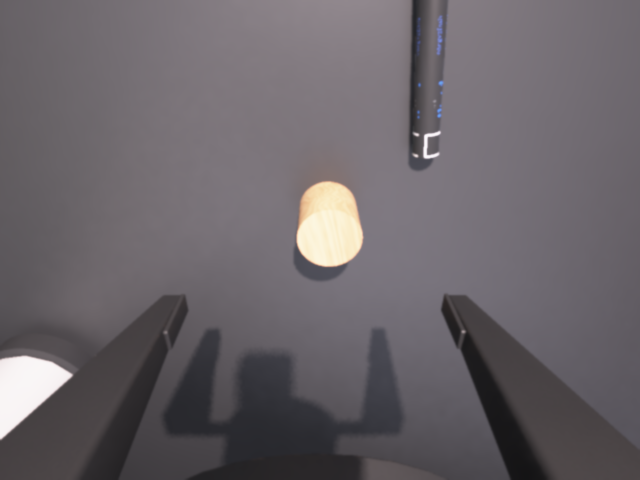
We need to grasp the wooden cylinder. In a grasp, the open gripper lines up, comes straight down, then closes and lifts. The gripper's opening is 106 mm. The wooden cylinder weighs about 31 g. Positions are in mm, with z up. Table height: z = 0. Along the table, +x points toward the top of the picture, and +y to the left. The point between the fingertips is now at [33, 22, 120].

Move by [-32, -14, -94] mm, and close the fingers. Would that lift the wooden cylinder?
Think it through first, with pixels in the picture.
Open fingertips: [256, 248] and [415, 248]
Their height above the table: 25 mm
Way in: clear.
The fingers overlap it by 17 mm from their tips.
They only catch its edge, so the first finger pushes it aside.
Answer: No

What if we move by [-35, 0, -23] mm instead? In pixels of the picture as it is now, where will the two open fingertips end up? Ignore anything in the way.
[211, 326] and [418, 325]

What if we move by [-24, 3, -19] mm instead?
[201, 315] and [418, 315]
